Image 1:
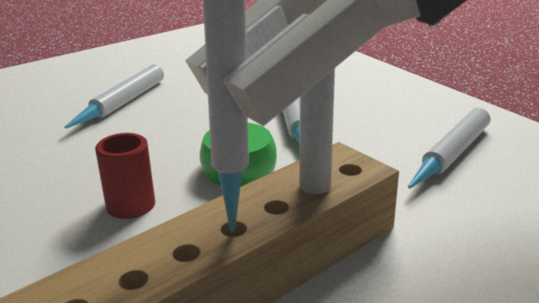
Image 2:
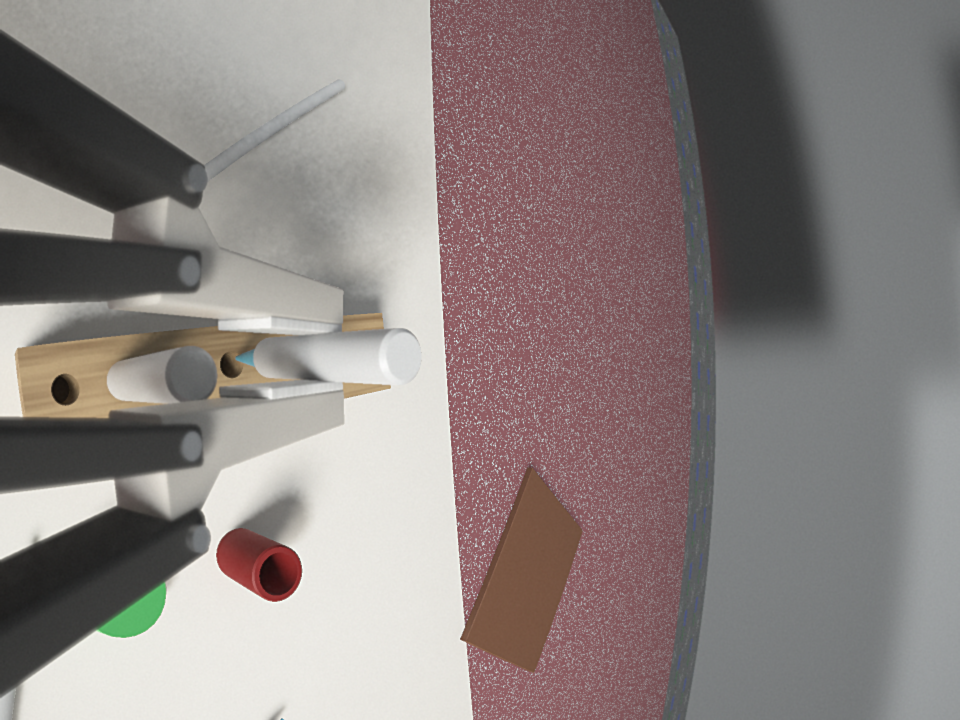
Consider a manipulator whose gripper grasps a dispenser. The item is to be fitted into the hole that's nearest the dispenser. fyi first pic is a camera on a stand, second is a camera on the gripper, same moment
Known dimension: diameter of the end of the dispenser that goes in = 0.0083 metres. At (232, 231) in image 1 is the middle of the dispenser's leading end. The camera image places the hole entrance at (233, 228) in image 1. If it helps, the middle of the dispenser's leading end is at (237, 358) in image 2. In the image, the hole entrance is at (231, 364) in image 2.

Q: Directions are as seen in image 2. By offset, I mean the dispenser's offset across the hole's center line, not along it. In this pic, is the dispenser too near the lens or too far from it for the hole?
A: Too far
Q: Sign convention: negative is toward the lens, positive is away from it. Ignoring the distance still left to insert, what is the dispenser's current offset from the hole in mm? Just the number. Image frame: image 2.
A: 2
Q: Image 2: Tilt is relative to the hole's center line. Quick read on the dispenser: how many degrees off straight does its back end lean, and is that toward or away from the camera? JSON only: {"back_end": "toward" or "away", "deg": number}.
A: {"back_end": "toward", "deg": 3.2}
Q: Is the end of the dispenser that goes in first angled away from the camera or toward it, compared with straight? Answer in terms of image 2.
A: away
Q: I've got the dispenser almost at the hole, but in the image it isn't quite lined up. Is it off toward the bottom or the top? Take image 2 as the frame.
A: top
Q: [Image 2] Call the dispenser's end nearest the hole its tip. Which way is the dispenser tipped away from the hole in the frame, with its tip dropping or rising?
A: rising
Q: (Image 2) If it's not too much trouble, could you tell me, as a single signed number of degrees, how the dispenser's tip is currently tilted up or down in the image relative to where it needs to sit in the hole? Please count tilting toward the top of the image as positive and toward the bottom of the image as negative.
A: +2.5°
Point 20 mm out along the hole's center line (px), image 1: (230, 179)
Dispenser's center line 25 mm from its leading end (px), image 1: (230, 165)
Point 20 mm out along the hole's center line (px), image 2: (259, 361)
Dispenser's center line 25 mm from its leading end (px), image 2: (269, 357)
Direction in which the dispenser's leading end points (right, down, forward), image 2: [-0.77, 0.00, 0.63]
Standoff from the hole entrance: 1 mm
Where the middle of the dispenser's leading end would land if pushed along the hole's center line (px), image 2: (235, 358)
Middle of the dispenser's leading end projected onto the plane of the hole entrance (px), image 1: (232, 233)
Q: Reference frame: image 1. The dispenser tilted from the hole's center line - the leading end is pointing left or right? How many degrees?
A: 1.2° left
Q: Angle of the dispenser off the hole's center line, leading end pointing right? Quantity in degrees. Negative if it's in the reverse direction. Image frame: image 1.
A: -1.2
